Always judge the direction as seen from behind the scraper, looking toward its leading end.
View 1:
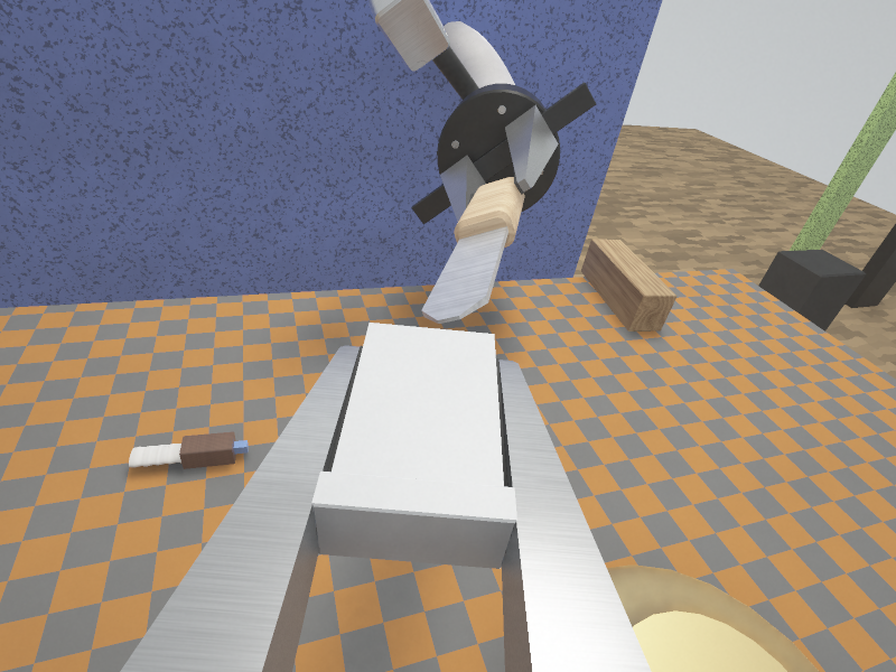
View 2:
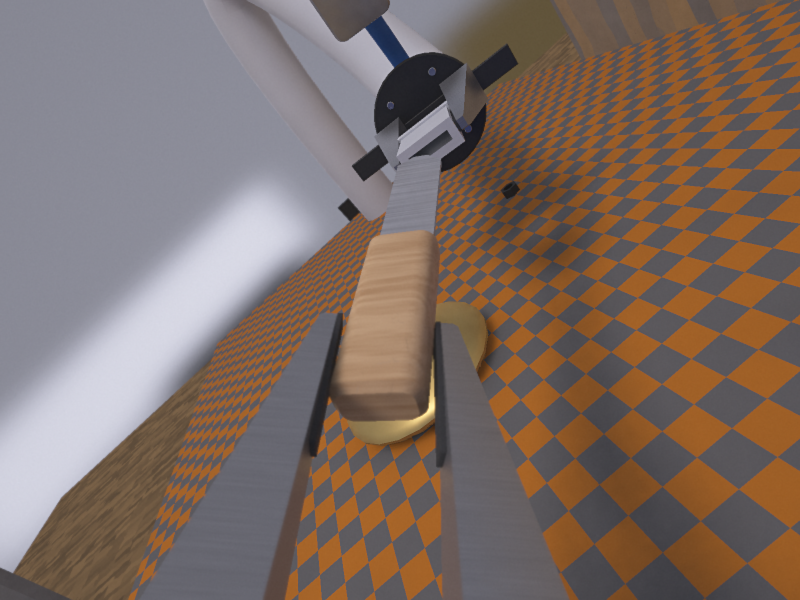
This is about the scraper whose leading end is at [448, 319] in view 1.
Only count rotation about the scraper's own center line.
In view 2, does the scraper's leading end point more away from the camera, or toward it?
away
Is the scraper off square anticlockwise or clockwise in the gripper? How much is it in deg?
anticlockwise, 17°
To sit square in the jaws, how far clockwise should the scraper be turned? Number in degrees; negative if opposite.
17
